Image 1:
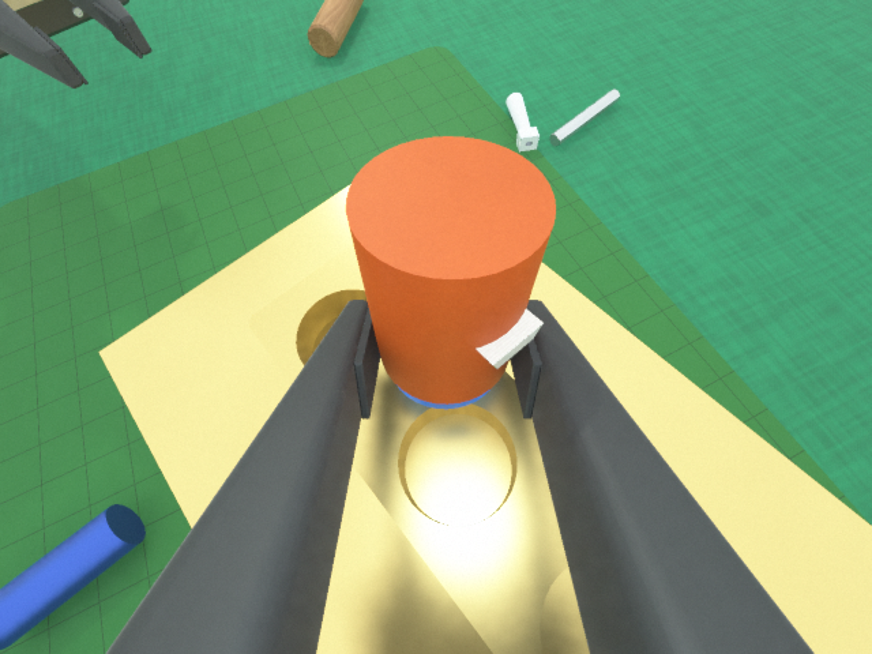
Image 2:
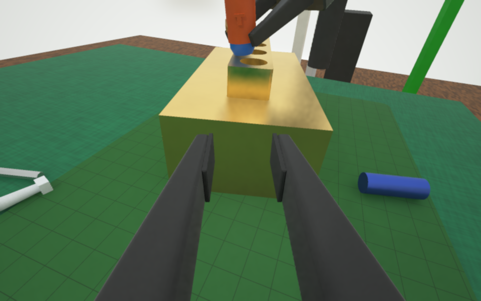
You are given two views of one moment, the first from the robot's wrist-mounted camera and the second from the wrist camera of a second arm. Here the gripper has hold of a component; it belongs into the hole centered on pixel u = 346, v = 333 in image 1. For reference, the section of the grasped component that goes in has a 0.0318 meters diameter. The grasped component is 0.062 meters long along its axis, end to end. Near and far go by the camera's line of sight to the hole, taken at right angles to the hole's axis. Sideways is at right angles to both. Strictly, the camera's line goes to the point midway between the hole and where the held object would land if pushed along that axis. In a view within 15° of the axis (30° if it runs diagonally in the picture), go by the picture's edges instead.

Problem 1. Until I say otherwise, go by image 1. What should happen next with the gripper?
Swing the component's rear end 6° left and 5° towards the camera, pivoting on its leading end. Move the component 23 mm left and 24 mm away from the camera. Then guide it straight in.
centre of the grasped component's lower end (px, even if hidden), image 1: (444, 367)
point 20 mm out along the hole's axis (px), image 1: (326, 302)
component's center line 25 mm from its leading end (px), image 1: (445, 321)
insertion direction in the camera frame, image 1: [0.06, 0.43, 0.90]
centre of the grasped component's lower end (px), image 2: (243, 53)
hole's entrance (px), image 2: (253, 61)
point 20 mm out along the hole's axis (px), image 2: (255, 43)
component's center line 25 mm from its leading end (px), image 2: (241, 31)
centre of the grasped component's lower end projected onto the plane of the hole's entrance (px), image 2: (243, 54)
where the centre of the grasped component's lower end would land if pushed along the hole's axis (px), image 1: (444, 369)
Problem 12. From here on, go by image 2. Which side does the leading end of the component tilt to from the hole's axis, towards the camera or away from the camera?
away
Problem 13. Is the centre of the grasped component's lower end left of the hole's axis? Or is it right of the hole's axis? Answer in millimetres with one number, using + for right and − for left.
-14
